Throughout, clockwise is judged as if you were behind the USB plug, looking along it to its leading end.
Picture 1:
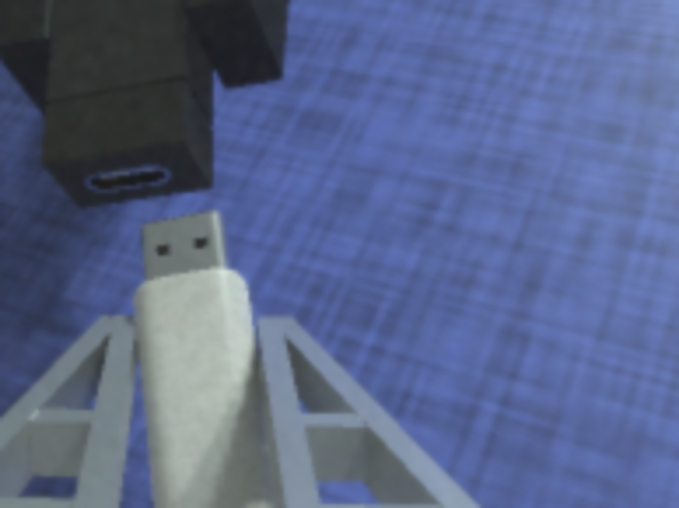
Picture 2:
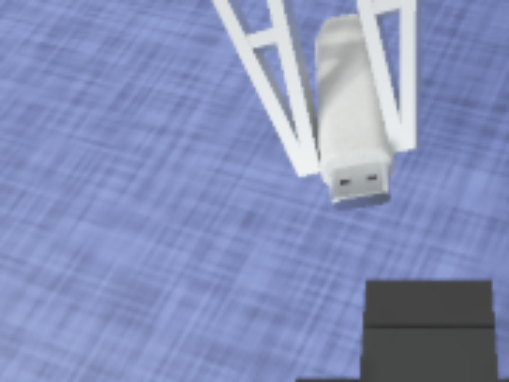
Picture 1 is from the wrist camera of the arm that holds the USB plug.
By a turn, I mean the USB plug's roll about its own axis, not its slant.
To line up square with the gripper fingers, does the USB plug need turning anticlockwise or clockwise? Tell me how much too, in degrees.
Clockwise, 11°
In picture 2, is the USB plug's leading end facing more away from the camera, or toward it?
Toward
